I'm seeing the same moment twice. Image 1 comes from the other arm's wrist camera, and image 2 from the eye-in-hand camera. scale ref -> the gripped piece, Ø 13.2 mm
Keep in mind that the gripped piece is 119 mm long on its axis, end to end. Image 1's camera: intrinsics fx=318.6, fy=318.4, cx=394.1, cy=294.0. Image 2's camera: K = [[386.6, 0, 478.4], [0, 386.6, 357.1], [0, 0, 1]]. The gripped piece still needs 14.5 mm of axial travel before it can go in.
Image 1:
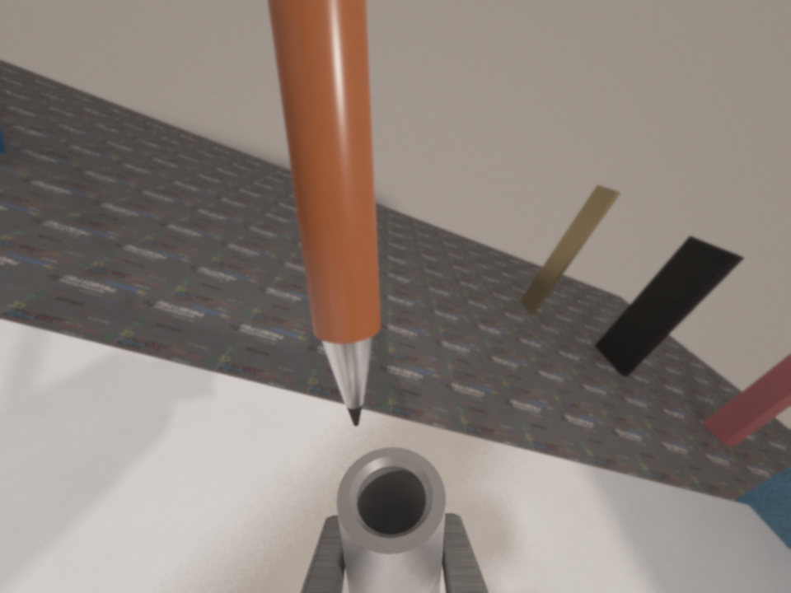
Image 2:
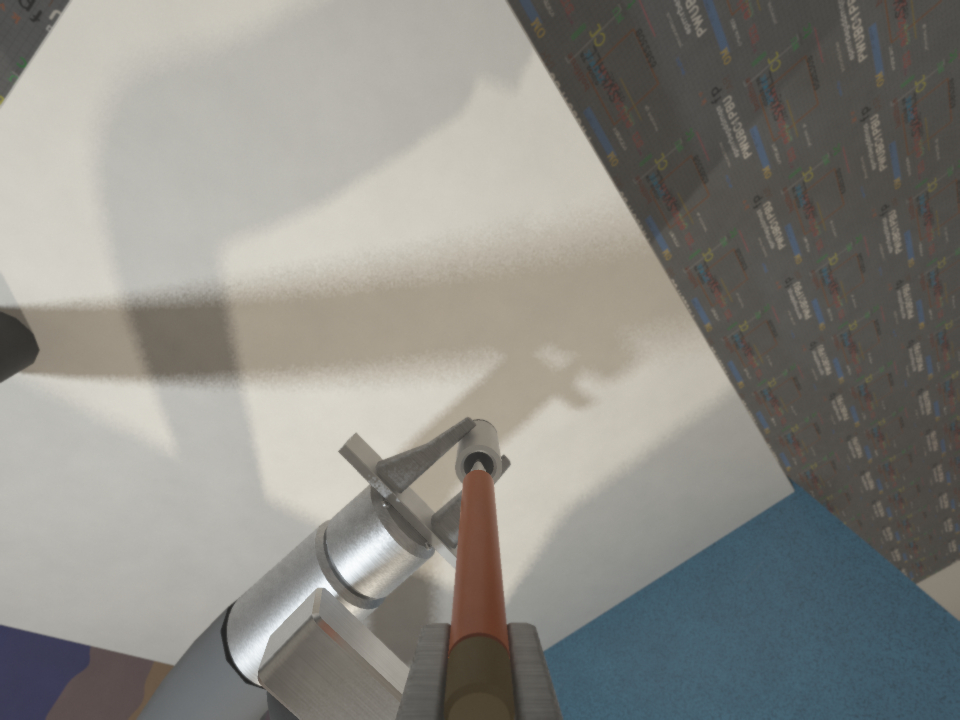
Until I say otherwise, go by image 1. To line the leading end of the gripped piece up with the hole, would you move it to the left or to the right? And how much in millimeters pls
7.0 mm right
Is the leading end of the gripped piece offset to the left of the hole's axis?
Yes
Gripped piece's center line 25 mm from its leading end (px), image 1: (347, 330)
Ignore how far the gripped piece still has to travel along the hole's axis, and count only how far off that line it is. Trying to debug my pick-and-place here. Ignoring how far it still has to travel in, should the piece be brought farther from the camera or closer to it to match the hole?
Closer
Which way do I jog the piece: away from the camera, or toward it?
toward
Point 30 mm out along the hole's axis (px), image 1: (387, 388)
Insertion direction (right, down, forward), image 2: [0.00, -0.14, 0.99]
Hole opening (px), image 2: (478, 467)
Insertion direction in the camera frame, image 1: [0.02, 0.92, 0.40]
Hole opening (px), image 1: (391, 492)
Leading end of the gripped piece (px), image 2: (478, 460)
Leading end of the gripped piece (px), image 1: (356, 424)
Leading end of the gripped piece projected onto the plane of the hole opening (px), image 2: (478, 449)
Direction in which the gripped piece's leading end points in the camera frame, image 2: [0.00, -0.14, 0.99]
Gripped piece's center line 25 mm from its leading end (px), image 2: (478, 483)
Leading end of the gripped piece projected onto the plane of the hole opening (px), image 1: (360, 468)
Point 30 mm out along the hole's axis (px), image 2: (478, 495)
